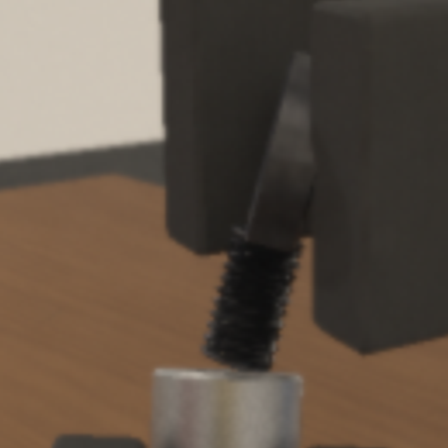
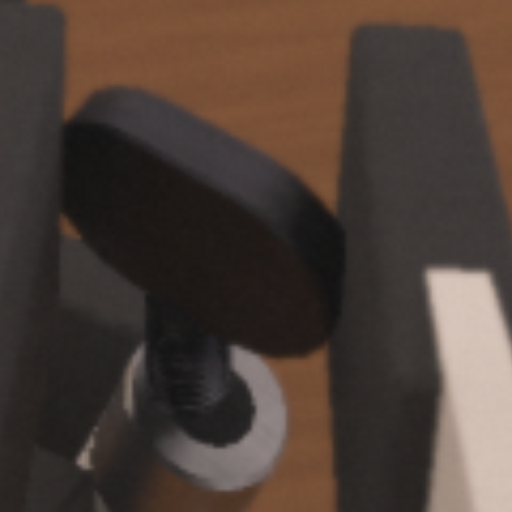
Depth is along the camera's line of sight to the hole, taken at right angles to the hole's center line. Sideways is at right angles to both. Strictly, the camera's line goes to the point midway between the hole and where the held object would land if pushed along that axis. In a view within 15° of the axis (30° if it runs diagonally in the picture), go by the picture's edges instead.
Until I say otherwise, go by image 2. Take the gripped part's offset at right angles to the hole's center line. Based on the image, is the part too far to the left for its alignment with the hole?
Yes

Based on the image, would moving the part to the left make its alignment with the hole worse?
Yes

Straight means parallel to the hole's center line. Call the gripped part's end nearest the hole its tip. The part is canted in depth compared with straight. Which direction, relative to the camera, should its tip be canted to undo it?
Toward the camera

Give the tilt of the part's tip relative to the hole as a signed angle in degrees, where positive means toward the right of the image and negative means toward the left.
+14°
